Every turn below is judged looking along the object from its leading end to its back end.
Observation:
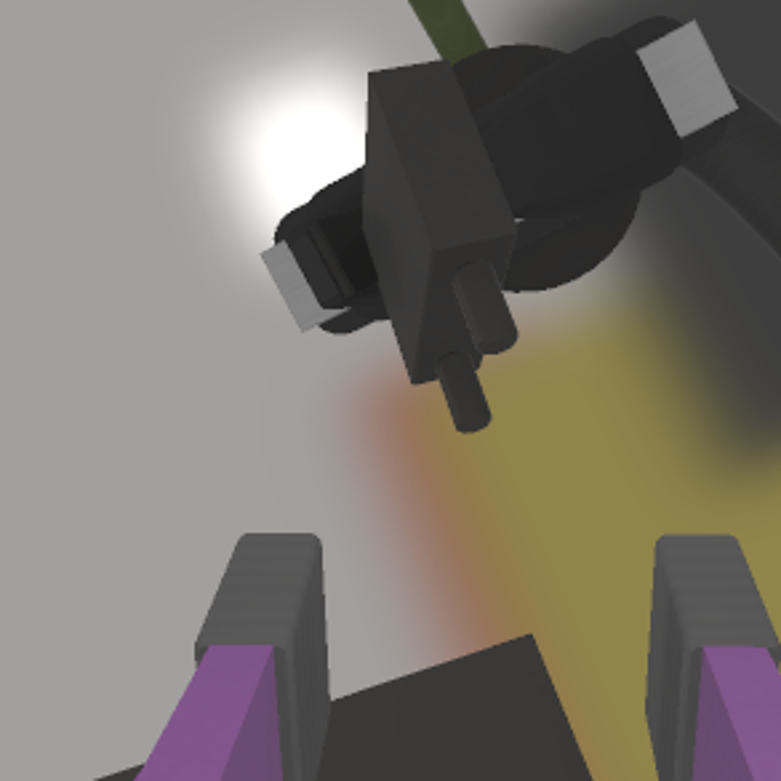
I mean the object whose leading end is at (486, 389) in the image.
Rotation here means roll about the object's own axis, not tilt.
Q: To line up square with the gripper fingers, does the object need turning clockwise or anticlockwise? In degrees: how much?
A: 30 degrees anticlockwise

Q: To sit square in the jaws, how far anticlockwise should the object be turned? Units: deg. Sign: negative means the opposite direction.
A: 30
